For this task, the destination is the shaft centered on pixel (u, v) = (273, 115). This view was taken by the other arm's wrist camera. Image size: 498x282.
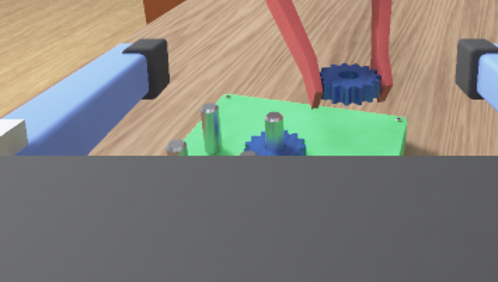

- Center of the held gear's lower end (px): (348, 91)
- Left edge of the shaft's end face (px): (266, 115)
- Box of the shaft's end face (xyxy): [266, 111, 280, 118]
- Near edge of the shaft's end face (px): (273, 118)
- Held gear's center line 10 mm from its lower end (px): (348, 75)
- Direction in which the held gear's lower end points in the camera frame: [0.00, 0.93, 0.38]
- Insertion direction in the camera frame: [0.01, 0.90, 0.44]

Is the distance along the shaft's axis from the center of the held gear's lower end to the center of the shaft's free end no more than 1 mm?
No
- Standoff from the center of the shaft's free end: 10 mm
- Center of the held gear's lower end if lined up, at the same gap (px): (272, 100)
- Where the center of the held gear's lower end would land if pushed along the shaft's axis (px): (348, 106)

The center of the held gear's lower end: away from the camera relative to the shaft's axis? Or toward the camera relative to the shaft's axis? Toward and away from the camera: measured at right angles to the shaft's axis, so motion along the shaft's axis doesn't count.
Away

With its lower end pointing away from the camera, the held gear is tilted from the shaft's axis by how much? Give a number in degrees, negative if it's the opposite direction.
-4

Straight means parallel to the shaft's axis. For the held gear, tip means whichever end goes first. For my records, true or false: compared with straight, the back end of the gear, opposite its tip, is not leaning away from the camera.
False

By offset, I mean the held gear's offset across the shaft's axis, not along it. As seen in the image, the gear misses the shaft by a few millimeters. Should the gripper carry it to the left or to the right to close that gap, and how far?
To the left, 43 mm
